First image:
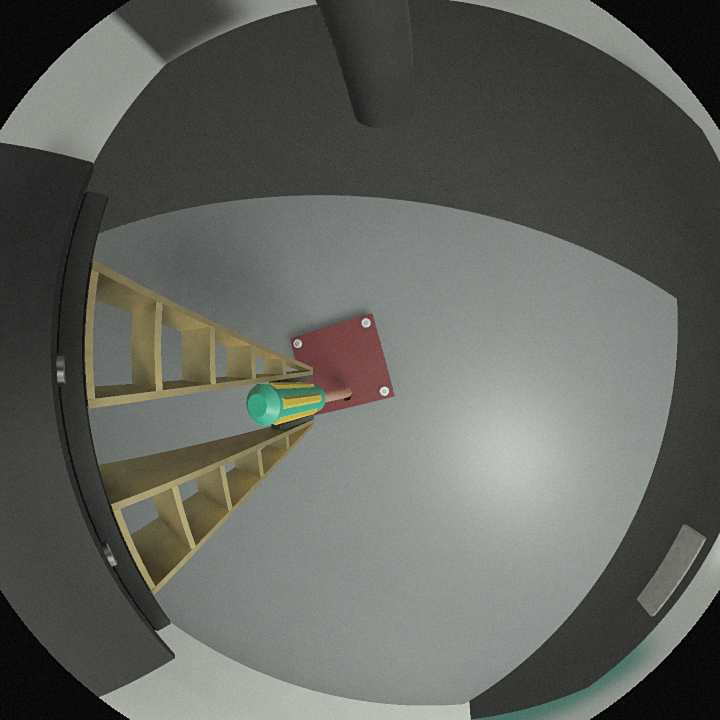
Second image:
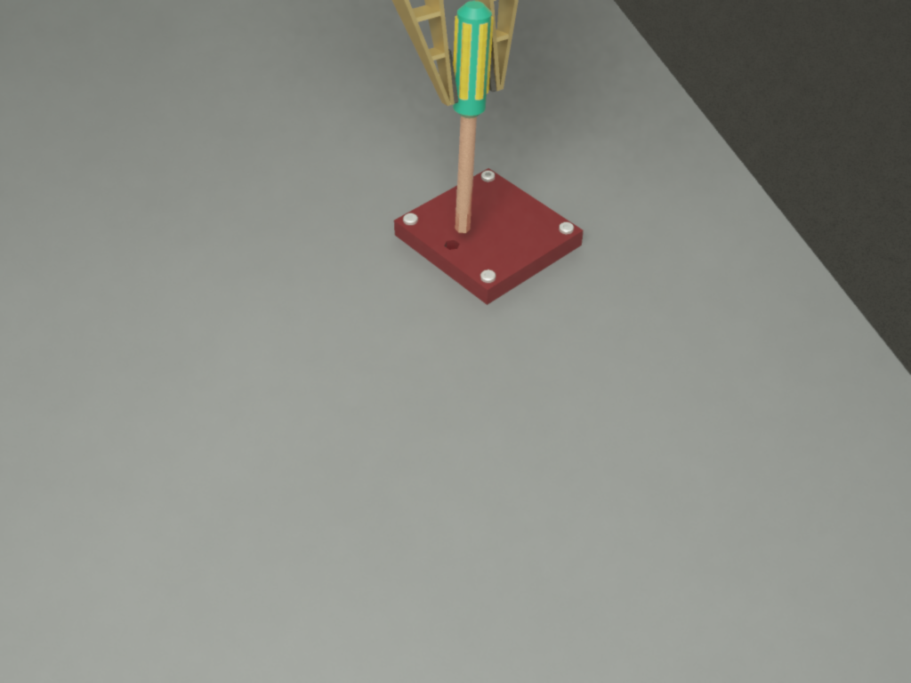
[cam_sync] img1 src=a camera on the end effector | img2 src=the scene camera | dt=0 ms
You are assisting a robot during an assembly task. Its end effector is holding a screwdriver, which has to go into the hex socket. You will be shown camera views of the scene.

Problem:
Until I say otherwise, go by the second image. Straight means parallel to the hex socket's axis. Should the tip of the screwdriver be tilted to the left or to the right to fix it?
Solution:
The tip should be tilted to the right.
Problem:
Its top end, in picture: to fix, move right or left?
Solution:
left
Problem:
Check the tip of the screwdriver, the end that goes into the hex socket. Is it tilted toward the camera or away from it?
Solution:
Toward the camera
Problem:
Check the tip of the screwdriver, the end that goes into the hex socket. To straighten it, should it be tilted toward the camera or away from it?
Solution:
Away from it
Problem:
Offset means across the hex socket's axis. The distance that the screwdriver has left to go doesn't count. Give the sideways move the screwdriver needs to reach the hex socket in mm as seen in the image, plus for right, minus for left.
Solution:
-4.7 mm
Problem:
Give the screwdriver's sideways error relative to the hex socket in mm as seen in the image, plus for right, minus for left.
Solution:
+4.7 mm
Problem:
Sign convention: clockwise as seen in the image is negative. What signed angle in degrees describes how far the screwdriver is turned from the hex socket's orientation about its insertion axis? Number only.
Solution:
-15.0
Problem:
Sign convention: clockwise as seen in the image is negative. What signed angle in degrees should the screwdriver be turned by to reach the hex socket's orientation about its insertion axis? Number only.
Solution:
15.0
